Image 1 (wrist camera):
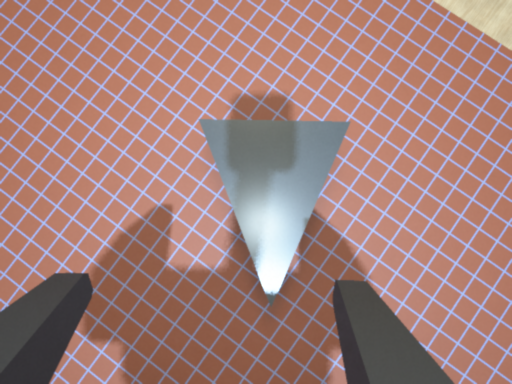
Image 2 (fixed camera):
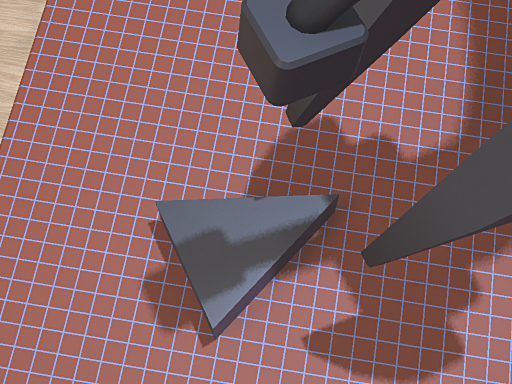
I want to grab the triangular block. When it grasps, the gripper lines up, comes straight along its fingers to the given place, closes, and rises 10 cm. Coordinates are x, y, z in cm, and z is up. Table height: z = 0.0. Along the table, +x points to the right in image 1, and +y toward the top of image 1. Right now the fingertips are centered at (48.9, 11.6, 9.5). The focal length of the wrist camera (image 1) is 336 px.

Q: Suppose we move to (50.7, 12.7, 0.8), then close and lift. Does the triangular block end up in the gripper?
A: Yes.
